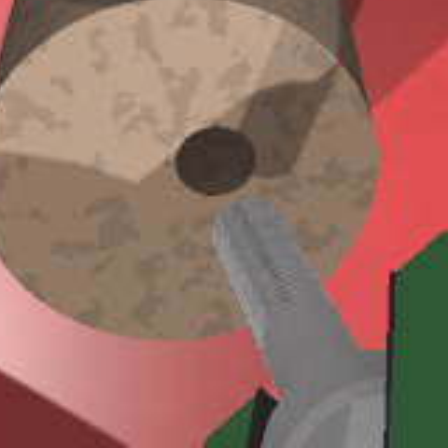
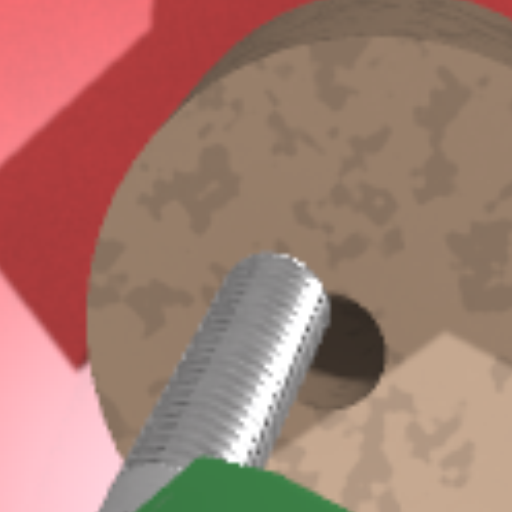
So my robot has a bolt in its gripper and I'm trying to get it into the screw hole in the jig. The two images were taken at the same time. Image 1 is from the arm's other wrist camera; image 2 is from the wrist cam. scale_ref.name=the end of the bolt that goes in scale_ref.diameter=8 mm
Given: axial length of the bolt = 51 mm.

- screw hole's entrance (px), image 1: (215, 161)
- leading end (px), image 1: (247, 231)
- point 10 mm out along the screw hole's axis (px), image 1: (217, 217)
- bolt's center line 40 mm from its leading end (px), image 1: (341, 414)
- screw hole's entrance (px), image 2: (325, 351)
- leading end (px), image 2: (277, 298)
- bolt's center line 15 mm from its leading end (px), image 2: (220, 412)
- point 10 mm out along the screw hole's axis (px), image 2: (316, 391)
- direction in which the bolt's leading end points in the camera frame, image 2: [0.33, -0.27, 0.90]
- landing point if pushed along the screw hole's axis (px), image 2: (283, 279)
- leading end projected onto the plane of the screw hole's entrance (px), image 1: (245, 199)
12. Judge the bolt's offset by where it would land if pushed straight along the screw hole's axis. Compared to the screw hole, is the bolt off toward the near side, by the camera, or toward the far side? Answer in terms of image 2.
Toward the near side, 4.3 mm.
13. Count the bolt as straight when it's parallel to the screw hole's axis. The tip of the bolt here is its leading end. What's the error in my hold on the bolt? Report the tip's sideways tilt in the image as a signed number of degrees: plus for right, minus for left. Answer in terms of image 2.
5°
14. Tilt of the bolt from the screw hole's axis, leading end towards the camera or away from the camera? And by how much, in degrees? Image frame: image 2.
towards, 17°
